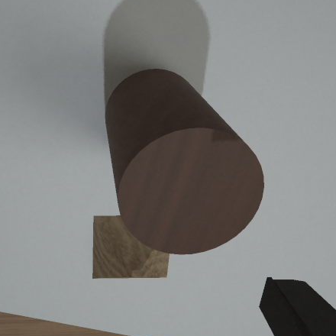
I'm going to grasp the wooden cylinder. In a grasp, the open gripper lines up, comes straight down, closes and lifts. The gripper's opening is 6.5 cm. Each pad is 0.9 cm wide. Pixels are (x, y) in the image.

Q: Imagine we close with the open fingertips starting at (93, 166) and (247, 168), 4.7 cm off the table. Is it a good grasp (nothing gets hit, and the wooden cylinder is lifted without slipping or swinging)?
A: Yes
